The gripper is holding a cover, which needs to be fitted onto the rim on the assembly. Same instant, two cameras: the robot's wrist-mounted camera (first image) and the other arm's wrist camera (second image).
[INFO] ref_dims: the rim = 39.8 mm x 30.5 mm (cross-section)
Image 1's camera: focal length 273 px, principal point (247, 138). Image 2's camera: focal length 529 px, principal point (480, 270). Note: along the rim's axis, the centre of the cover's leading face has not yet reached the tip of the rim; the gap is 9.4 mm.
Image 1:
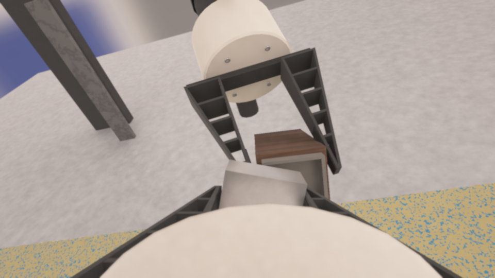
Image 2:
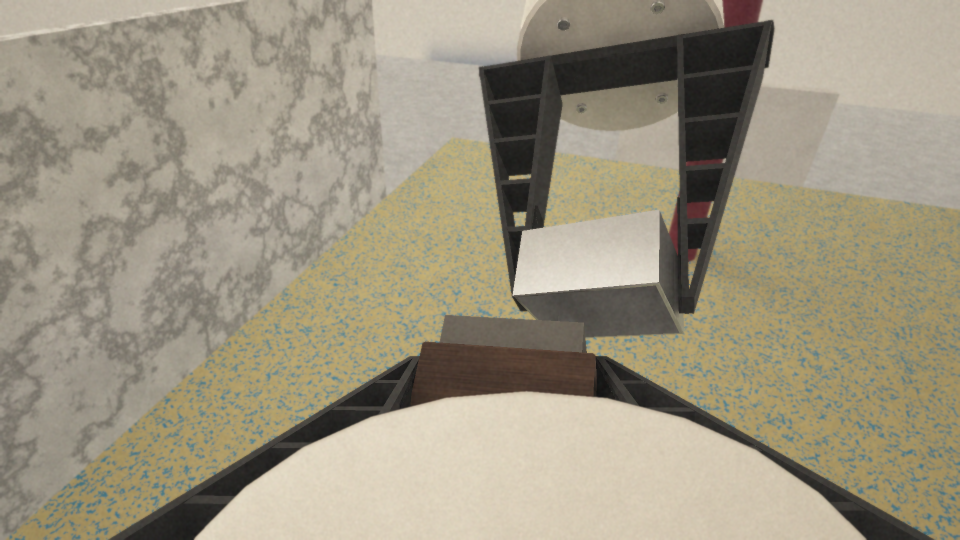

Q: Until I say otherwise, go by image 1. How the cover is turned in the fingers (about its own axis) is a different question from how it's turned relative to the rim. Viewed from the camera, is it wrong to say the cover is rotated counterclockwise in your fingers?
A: Yes
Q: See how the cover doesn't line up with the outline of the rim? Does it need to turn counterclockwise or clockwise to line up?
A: counterclockwise
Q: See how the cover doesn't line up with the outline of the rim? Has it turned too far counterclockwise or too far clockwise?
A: clockwise
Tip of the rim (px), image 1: (295, 182)
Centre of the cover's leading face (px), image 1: (259, 191)
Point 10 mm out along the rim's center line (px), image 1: (298, 187)
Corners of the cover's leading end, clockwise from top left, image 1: (229, 159), (300, 171), (289, 223), (220, 211)
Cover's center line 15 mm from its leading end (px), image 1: (260, 201)
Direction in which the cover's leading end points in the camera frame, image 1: [0.03, -0.16, 0.99]
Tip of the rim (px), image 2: (519, 339)
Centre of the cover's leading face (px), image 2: (599, 315)
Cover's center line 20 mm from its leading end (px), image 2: (602, 258)
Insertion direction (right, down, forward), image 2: [-0.15, 0.87, -0.47]
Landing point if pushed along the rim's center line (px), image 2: (597, 344)
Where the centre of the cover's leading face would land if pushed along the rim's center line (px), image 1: (259, 186)
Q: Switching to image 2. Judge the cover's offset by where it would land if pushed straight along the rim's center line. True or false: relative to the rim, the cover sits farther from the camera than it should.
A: False
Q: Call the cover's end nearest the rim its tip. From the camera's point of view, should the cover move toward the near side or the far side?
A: Toward the far side.
